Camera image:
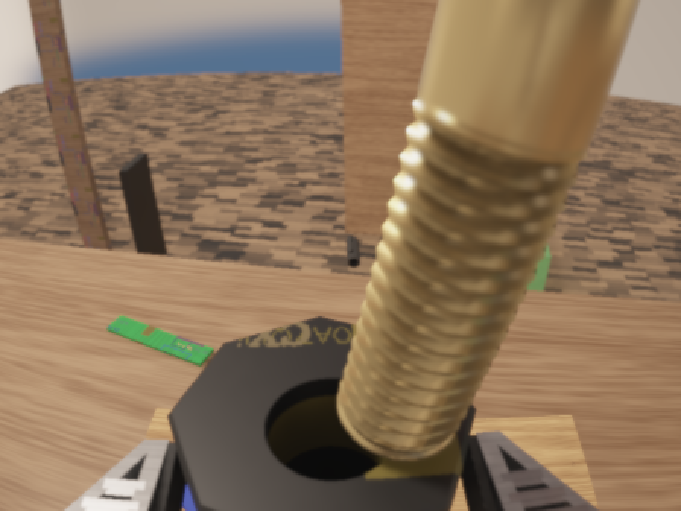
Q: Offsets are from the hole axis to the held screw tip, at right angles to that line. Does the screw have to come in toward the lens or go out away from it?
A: in

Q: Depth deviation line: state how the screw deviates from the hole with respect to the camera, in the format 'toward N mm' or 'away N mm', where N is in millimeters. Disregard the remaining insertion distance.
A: away 2.1 mm

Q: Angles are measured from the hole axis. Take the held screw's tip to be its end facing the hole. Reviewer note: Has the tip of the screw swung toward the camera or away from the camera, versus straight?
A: The tip has swung 2° away from the camera.

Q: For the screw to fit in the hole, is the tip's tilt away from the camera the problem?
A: Yes

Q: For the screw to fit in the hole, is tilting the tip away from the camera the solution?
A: No

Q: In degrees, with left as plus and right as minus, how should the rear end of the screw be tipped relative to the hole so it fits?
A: +10°

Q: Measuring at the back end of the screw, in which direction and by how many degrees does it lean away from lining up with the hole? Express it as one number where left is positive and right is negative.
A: -10°

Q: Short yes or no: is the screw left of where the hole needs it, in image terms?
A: No

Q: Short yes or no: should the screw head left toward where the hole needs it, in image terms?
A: Yes
